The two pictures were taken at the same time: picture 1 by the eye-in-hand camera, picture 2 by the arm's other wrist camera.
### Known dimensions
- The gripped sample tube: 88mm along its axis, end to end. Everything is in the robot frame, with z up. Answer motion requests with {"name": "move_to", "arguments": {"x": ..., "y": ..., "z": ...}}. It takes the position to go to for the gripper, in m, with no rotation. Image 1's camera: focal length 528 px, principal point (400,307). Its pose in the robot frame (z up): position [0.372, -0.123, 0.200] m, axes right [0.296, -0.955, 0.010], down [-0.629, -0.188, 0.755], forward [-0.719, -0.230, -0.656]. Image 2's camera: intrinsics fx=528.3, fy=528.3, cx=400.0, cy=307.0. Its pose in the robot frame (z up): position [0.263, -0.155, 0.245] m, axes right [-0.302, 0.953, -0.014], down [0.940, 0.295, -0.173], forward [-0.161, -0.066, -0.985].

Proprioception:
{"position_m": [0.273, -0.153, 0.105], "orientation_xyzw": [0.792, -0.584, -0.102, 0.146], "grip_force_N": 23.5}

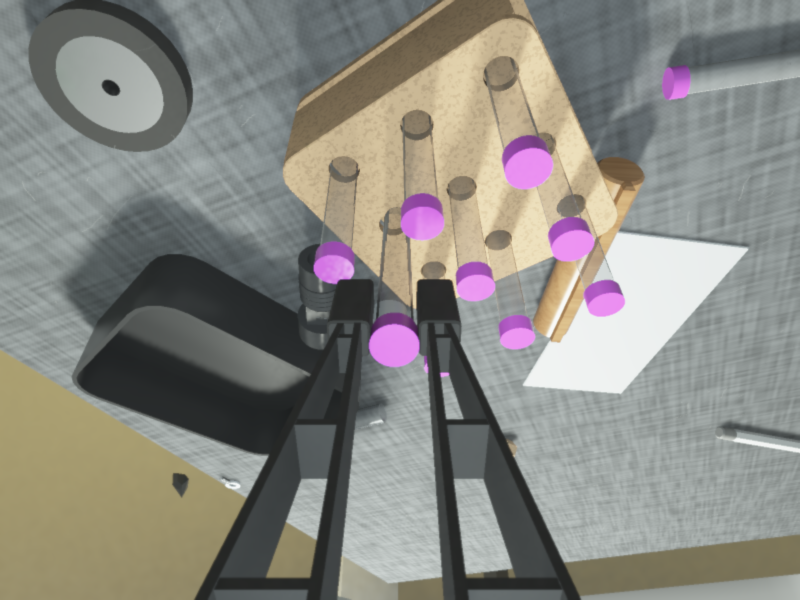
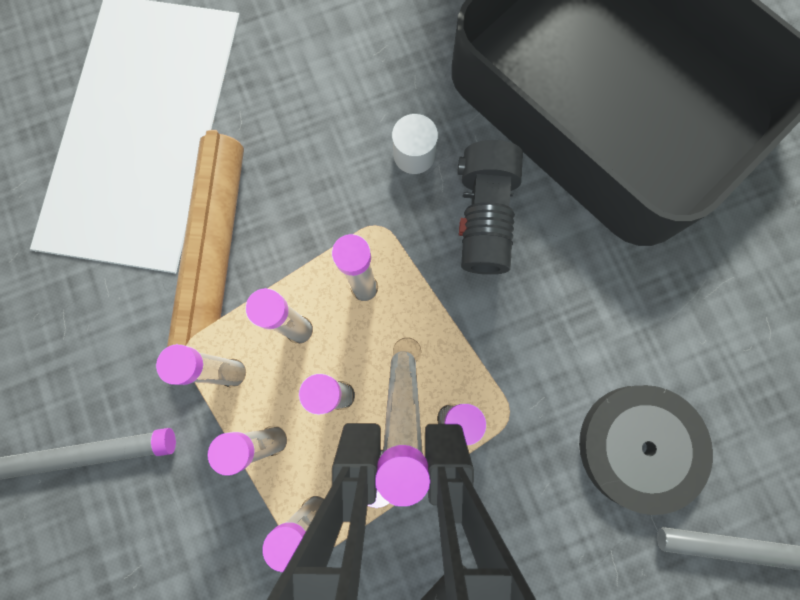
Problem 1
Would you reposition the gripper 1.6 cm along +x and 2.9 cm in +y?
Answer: {"name": "move_to", "arguments": {"x": 0.289, "y": -0.124, "z": 0.105}}
